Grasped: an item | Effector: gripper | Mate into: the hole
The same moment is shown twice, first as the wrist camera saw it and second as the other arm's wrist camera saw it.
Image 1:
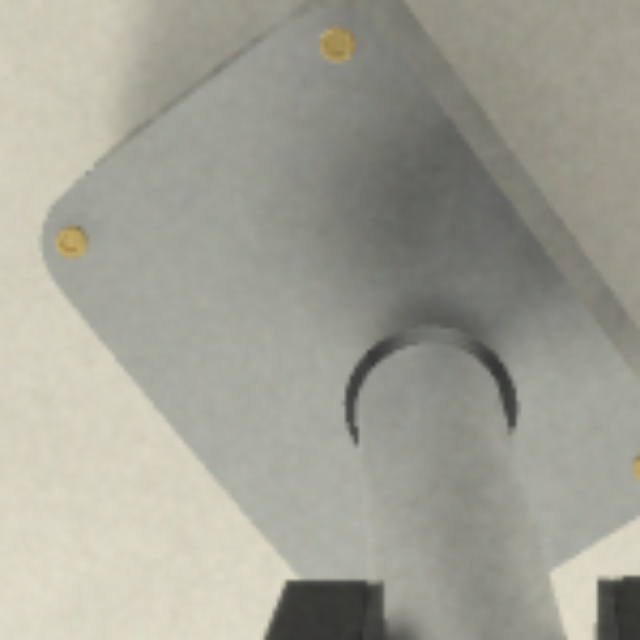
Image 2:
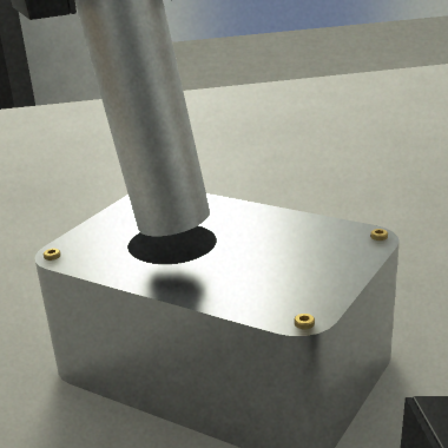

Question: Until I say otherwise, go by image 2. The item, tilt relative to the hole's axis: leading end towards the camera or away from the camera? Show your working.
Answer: If it were straight, the item would be seen about 65° from end-on
It's seen about 68° from end-on
Its tail end leans 68 - 65 = 3° away from the camera, so its leading end points towards the camera
Answer: towards

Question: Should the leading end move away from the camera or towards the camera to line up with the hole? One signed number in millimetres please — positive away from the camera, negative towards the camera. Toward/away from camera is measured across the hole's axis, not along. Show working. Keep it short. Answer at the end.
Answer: Image 2: leading end at (173, 219), hole at (172, 242)
Image 1: leading end at (428, 408), hole at (430, 408)
Let g be the gap along the axis, d the offset away from image 2's camera, and s the offset to the right in image 2
s ≈ 0.9 mm
In image 2 it looks 5.4 mm out along the axis: 0.89 g + 0.45 d = 5.4
In image 1 it looks 0.1 mm out along the axis: 0.39 g + 0.9 d - 0.21 s = 0.1
Solving: g = 7.6 mm, d = -3.0 mm
Answer: 3.0

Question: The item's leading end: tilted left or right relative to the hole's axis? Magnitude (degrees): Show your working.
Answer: Leading end at (173, 219)
30 mm back along its center line: (142, 94)
If it were straight, that would be at (161, 93)
The difference has a component of 19.3 px left
At about 4.63 px/mm, that's 19.3 / 4.63 = 4.2 mm
Its tail end leans asin(4.2 / 30) = 8° that way, so its leading end points right
Answer: right, 8°
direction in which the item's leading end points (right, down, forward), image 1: [-0.13, -0.43, 0.89]
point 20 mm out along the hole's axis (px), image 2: (164, 165)
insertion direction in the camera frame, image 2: [0.06, 0.86, 0.50]
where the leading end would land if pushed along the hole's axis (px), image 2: (176, 247)
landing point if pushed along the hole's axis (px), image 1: (430, 385)
